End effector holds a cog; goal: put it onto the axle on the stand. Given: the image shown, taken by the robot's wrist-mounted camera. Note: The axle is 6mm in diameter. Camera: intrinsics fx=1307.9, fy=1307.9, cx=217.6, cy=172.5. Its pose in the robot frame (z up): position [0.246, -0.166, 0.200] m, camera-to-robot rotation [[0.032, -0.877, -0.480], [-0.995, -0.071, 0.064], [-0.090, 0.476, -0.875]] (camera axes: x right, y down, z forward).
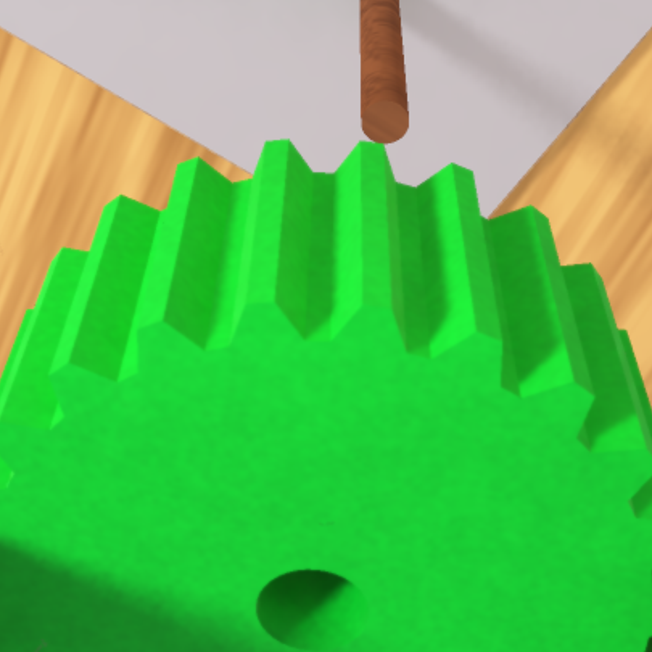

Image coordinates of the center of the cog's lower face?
(318, 412)
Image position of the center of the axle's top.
(385, 122)
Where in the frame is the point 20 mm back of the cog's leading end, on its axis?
(312, 600)
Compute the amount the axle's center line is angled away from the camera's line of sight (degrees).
26°
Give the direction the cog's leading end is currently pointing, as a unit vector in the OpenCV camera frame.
[0.09, -0.48, 0.87]
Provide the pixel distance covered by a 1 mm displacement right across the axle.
8.1
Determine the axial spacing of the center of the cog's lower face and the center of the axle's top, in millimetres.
64 mm
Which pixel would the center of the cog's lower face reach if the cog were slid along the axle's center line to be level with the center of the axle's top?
(330, 85)
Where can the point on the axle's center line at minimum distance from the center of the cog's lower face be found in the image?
(401, 463)
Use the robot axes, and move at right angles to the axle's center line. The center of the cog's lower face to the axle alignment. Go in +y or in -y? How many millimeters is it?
-y, 7 mm
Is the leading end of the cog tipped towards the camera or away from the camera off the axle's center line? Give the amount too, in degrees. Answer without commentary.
0°
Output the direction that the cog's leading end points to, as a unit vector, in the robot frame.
[0.00, 0.00, -1.00]
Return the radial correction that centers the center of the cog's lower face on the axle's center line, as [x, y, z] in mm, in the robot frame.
[-4.5, -7.2, 0.0]
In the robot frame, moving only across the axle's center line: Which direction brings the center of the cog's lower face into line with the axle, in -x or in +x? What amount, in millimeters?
-x, 5 mm
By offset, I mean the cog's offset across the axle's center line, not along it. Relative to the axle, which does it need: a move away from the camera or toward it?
away
